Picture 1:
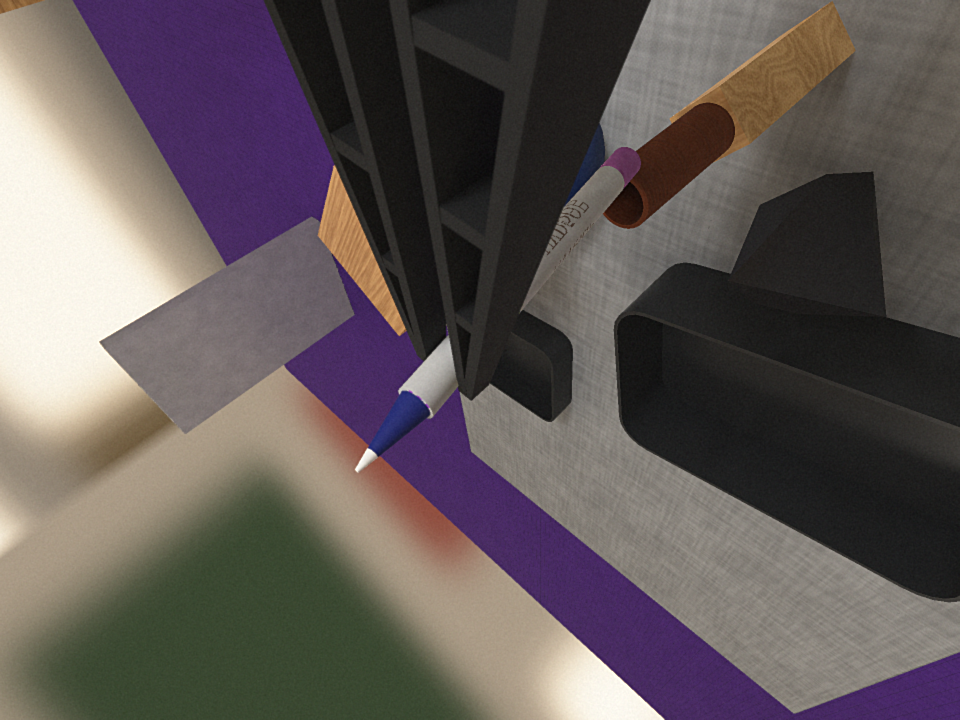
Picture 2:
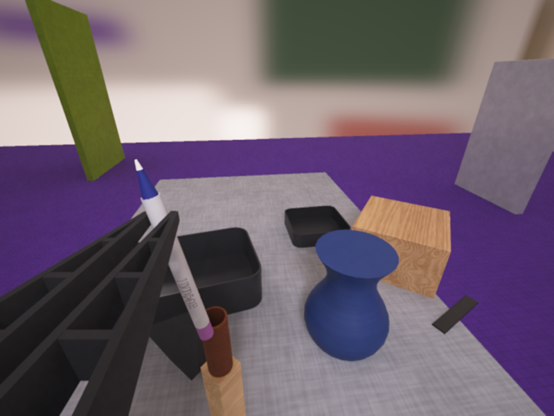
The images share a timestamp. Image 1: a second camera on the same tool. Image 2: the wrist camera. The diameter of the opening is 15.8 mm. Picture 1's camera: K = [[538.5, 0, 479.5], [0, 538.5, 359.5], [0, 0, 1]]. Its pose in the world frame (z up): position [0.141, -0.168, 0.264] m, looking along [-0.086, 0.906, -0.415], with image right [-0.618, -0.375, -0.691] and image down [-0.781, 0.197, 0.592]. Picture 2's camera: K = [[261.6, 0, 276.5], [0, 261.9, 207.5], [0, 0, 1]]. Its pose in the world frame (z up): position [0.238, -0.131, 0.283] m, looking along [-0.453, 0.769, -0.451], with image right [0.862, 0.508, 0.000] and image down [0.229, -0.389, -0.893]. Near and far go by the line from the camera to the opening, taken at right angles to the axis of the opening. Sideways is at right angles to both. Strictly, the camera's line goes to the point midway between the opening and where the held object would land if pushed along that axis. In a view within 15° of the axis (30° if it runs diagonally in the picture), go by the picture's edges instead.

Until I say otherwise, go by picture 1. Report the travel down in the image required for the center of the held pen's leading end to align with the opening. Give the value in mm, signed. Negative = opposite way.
8.2

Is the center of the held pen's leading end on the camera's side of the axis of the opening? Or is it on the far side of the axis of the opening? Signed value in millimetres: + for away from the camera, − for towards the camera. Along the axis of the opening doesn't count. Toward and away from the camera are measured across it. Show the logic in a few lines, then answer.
Picture 1: leading end at (627, 159), opening at (620, 201)
Picture 2: leading end at (207, 335), opening at (213, 317)
Let g be the gap along the axis, d the offset away from picture 1's camera, and s the offset downward in picture 1
s ≈ -8.2 mm
In picture 1 it looks -8.1 mm out along the axis: 0.7 g + 0.72 d + 0.02 s = -8.1
In picture 2 it looks -5.1 mm across the axis (right is positive): 0.77 d - 0.64 s = -5.1
Solving: g = 2.5 mm, d = -13.4 mm
=> -13.4

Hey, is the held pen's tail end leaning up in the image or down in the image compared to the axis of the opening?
Down

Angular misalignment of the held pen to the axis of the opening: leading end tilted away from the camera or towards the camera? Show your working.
Leading end at (627, 159)
50 mm back along its center line: (533, 268)
If it were straight, that would be at (506, 251)
The difference has a component of 9.0 px towards the camera
At about 2.43 px/mm, that's 9.0 / 2.43 = 3.7 mm
Its tail end leans asin(3.7 / 50) = 4° that way, so its leading end points away from the camera
=> Away
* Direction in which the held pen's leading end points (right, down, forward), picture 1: [0.57, -0.68, 0.46]
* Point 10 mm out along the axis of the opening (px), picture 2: (211, 306)
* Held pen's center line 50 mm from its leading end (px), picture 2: (181, 271)
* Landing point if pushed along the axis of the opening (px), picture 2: (207, 338)
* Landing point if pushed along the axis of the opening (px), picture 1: (632, 155)

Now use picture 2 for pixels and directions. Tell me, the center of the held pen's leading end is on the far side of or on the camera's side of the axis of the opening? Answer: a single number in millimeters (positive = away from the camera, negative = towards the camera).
-14.8

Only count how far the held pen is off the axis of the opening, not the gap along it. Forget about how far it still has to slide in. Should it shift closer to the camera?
No
